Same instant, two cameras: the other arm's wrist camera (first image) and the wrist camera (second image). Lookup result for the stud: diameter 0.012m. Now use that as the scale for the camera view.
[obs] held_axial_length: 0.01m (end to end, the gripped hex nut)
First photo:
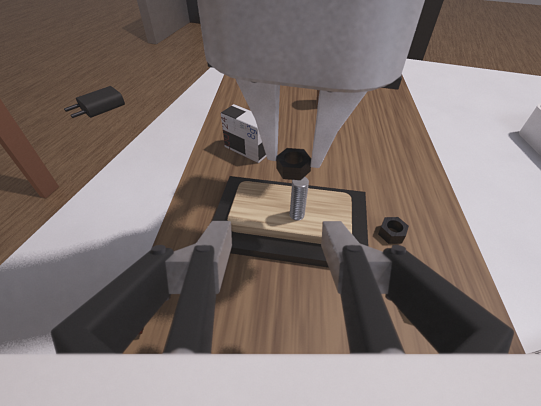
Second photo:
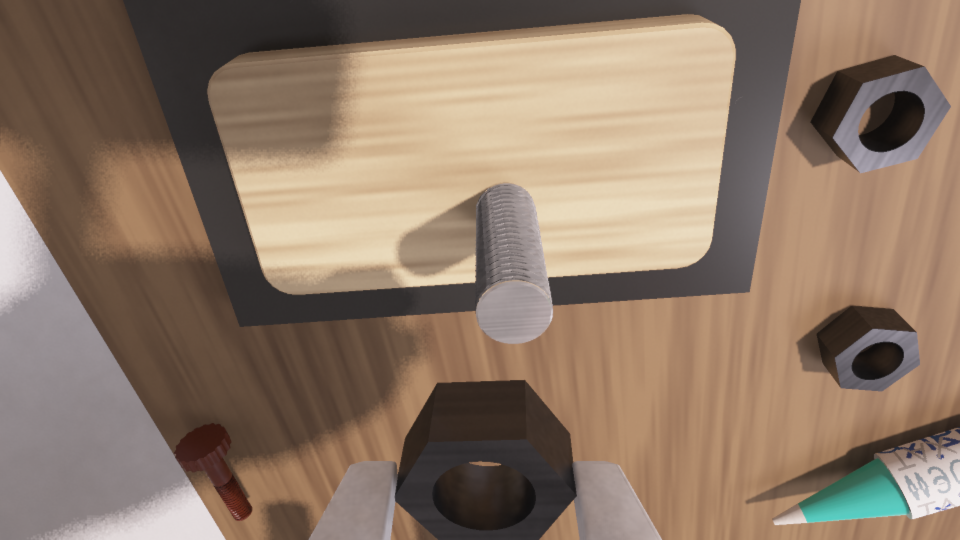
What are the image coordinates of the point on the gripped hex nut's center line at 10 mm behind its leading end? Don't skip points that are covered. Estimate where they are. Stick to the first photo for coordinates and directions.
[293, 157]
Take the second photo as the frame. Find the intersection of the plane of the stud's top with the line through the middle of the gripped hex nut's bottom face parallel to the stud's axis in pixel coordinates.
[485, 358]
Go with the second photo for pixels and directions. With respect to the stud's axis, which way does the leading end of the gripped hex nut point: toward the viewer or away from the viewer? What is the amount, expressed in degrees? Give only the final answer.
Away, 0.3 degrees
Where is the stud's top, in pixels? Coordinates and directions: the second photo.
[514, 314]
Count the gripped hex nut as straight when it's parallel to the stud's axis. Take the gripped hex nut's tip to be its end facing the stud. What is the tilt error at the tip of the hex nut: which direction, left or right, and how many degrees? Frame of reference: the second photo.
Right, 2.4°
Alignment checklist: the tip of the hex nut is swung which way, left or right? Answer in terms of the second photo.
right
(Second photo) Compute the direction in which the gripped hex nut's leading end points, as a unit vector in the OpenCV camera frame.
[0.04, -0.52, 0.85]
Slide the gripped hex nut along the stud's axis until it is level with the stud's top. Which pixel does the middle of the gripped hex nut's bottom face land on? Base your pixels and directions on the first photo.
[292, 187]
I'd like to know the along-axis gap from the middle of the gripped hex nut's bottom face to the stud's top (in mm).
15.8 mm
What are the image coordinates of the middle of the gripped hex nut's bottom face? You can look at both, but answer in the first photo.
[293, 170]
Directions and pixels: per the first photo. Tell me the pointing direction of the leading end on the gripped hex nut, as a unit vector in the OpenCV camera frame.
[0.04, 0.69, 0.72]
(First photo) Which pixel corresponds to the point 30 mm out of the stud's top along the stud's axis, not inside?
[304, 145]
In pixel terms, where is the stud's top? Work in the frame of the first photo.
[300, 180]
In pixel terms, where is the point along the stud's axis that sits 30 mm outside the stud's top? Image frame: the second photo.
[527, 478]
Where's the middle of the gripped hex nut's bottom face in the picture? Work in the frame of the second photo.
[486, 434]
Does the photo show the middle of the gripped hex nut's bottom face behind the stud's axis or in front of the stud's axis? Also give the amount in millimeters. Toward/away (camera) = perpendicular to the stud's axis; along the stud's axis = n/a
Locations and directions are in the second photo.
Behind, 8.1 mm
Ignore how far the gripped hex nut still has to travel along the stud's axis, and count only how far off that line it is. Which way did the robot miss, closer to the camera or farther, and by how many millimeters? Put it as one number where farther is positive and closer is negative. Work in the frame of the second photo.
+8.1 mm
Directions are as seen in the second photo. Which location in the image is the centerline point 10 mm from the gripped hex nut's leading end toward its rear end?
[483, 496]
